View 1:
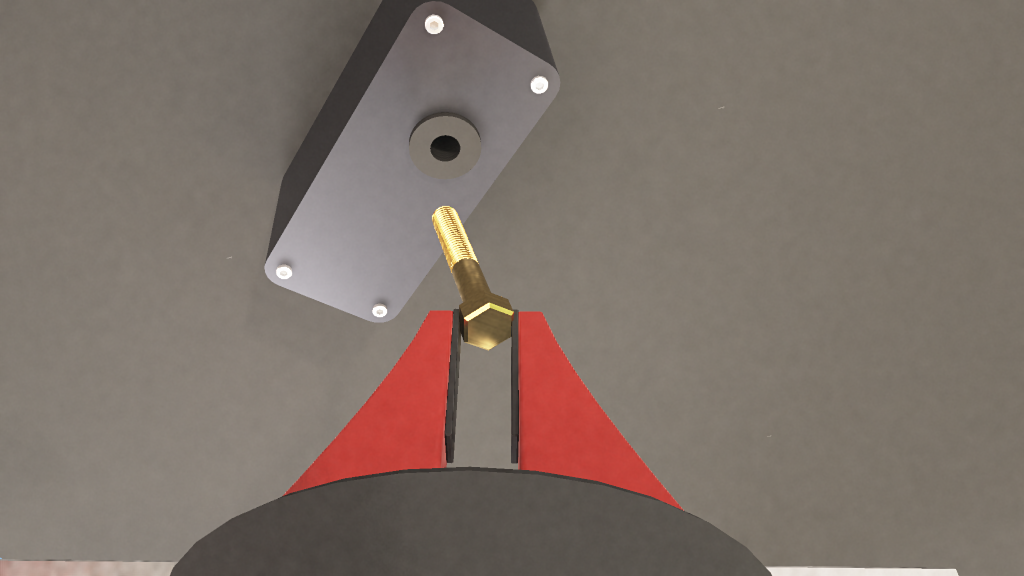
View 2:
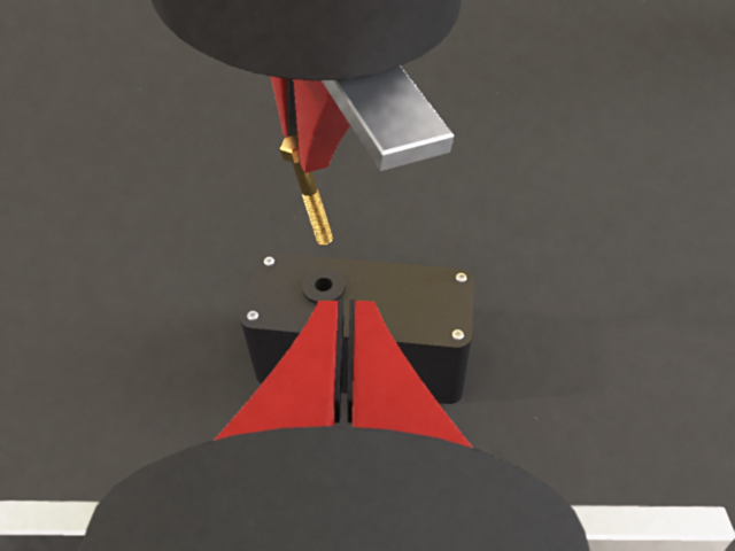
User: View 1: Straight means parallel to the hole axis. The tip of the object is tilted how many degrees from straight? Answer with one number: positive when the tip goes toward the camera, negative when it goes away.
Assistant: -6.2°
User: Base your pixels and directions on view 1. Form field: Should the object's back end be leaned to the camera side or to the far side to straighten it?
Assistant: The back end should be leaned 6.2° to the far side.
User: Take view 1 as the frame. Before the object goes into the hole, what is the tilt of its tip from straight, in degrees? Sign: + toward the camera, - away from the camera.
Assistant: -6.2°
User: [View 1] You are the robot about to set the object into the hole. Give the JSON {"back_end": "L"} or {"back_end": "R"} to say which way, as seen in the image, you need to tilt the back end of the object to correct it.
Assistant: {"back_end": "L"}
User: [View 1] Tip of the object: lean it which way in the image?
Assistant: Right
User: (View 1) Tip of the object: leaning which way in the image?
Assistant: Left
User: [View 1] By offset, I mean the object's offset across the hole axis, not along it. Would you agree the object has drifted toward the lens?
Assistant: No
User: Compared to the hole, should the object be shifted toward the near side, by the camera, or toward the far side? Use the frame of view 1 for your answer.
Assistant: Toward the near side, 2.1 mm.
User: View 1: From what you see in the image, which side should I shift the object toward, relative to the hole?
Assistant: The right
